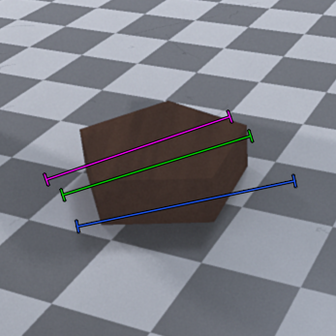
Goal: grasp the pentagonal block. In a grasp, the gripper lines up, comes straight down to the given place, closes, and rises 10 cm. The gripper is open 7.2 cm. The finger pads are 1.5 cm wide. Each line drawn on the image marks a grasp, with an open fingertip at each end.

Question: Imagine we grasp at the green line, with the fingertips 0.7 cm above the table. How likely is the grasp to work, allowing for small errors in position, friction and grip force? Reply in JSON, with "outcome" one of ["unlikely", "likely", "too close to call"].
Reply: {"outcome": "likely"}
